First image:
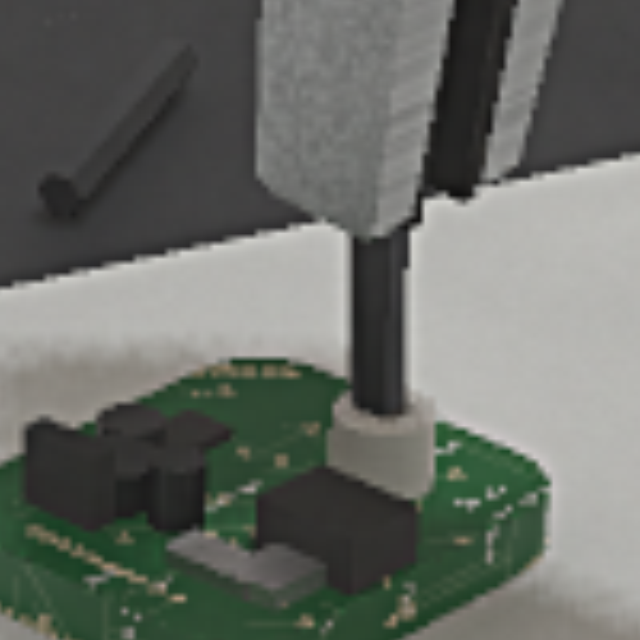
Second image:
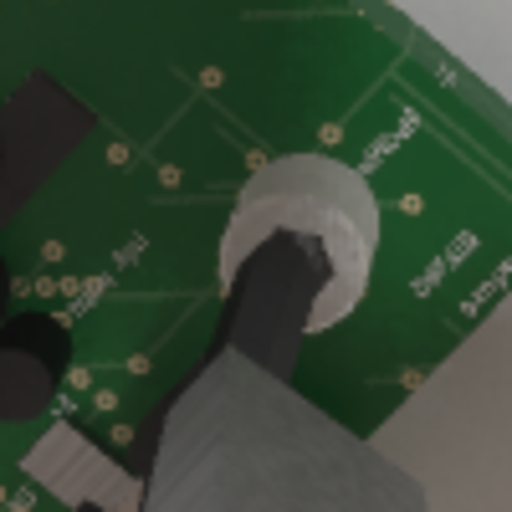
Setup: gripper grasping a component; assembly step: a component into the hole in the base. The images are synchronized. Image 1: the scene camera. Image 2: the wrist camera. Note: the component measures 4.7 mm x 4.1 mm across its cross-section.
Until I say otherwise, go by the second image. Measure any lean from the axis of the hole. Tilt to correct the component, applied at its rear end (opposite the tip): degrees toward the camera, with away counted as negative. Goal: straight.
9°

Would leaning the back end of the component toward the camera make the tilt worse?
No
